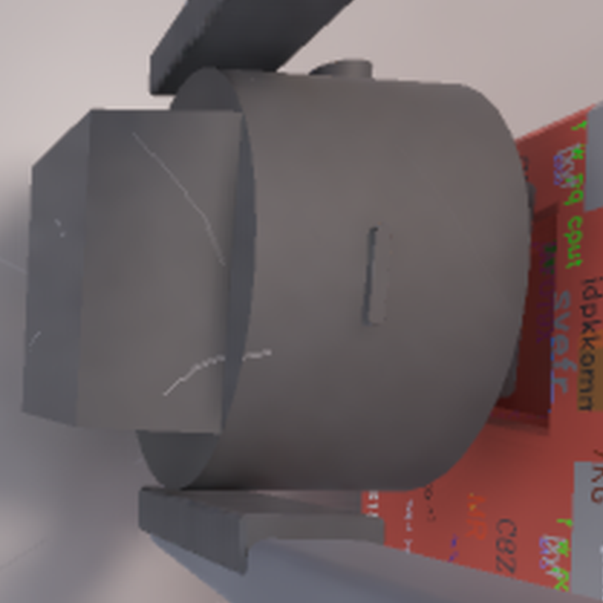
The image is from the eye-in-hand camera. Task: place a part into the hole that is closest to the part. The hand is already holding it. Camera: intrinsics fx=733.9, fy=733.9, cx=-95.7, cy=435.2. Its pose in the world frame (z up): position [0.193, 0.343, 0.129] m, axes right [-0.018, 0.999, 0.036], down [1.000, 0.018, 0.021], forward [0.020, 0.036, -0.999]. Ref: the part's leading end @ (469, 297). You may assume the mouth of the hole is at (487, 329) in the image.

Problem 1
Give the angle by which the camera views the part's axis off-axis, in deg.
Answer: 47.6°
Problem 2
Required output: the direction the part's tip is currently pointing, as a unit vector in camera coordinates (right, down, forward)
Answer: [1.00, 0.01, 0.10]
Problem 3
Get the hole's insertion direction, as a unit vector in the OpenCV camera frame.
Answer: [1.00, 0.02, 0.04]
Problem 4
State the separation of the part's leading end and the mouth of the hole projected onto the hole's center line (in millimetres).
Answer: 3.0 mm
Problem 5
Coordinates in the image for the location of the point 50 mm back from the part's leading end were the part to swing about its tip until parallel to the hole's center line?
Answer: (131, 288)
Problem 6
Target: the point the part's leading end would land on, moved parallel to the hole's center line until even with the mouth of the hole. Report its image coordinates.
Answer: (489, 297)
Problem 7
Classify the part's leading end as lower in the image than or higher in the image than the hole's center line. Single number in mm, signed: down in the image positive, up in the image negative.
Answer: -4.6
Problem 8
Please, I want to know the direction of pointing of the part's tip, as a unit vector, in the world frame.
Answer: [0.00, 1.00, -0.06]
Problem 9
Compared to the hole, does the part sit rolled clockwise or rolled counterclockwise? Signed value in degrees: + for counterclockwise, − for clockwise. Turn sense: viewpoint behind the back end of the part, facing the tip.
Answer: -4.6
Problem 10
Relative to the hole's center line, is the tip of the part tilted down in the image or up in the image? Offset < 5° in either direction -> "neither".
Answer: neither
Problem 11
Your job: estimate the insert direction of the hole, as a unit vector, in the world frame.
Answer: [0.00, 1.00, 0.00]
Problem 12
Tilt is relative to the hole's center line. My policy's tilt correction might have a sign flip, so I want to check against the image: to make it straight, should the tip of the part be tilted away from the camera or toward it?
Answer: The tip should be tilted toward the camera.
